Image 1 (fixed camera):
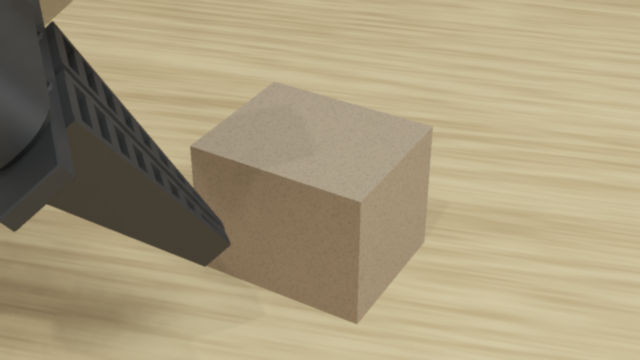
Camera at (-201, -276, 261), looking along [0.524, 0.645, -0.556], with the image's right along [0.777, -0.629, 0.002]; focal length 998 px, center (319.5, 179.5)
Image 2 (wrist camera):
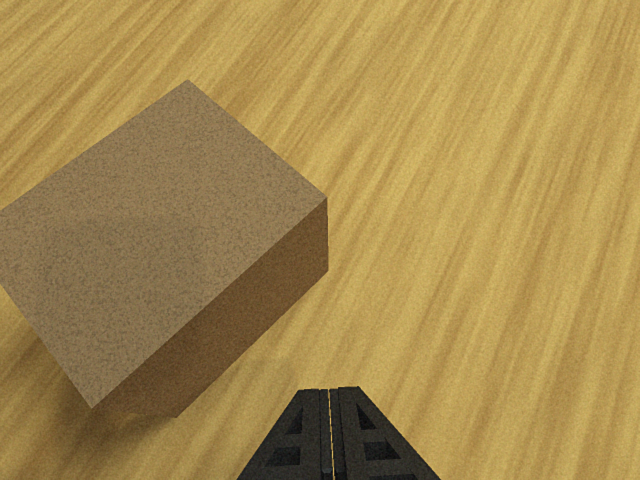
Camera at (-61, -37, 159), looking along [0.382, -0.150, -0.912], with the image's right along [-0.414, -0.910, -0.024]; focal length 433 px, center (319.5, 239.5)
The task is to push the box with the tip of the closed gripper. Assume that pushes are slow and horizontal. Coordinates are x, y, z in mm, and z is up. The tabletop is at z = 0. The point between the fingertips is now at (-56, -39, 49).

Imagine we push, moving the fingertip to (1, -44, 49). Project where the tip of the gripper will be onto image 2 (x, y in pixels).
(263, 208)

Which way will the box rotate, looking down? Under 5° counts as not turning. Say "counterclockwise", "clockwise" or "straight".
counterclockwise
